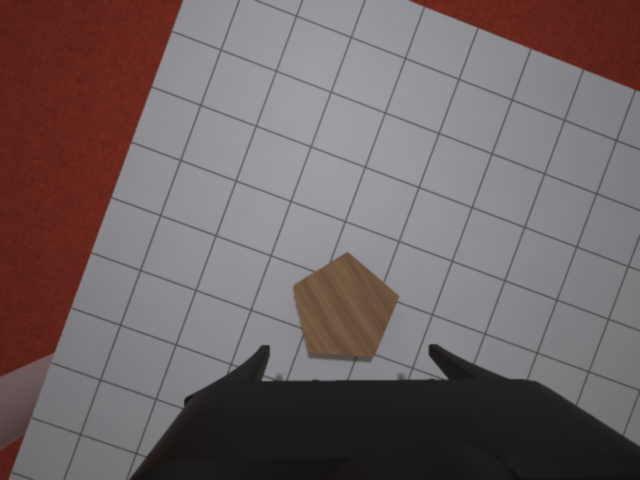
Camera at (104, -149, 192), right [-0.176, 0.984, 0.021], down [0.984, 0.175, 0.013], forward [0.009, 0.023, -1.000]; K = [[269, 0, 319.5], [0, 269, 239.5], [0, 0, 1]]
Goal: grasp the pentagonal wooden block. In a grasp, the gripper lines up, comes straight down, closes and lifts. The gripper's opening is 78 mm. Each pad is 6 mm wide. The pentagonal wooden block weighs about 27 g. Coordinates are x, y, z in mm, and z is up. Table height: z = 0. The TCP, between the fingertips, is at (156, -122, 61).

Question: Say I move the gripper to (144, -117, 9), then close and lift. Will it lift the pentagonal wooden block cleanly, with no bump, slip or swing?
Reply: Yes

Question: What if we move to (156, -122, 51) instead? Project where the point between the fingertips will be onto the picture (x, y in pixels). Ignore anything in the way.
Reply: (347, 342)

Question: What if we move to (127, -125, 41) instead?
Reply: (349, 284)
